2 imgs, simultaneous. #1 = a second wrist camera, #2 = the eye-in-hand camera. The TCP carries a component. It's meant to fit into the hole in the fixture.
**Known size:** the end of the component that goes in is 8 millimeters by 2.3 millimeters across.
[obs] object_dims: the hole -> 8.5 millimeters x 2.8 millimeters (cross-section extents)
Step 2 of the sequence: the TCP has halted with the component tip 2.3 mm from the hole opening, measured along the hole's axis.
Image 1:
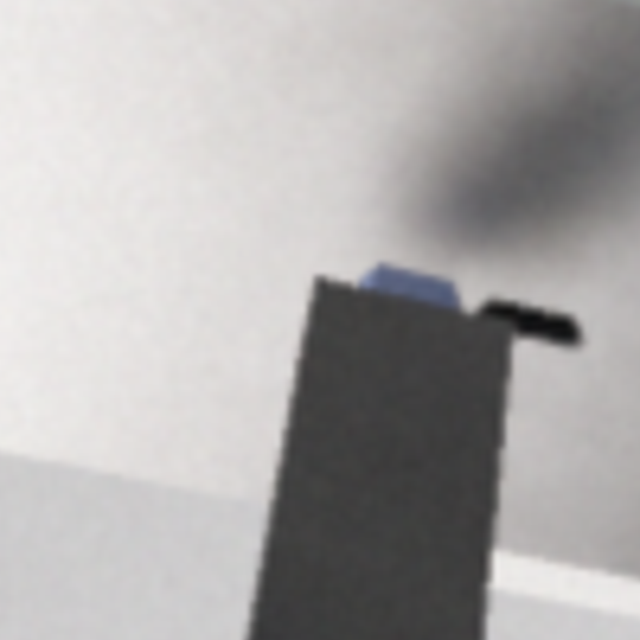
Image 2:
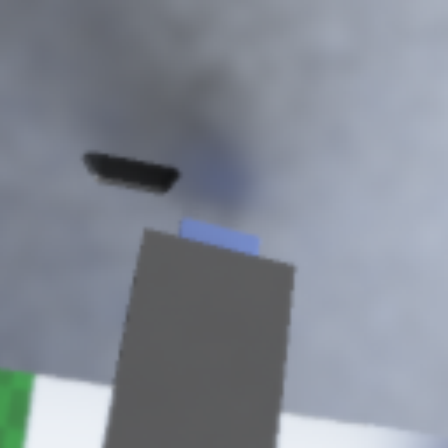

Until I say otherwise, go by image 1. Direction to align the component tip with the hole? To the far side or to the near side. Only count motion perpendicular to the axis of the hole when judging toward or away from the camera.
far side
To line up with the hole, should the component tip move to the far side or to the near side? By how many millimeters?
far side, 4.0 mm
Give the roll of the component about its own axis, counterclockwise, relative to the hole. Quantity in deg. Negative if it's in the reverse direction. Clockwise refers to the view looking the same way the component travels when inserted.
-3
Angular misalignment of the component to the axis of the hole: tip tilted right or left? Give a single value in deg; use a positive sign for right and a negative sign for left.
-2
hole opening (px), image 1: [529, 322]
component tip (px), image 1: [413, 282]
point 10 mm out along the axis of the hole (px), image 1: [515, 415]
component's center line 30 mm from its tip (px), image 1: [370, 590]
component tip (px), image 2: [219, 235]
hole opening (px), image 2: [130, 174]
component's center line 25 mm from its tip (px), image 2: [192, 422]
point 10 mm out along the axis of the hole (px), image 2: [121, 243]
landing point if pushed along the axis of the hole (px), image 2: [220, 219]
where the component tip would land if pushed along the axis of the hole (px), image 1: [418, 261]
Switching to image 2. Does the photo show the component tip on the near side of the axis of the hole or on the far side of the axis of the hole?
far side
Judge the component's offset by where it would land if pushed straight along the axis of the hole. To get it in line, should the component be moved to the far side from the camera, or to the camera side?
To the camera side, 3.9 mm.
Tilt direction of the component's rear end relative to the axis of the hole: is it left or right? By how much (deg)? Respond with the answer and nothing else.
left, 2°
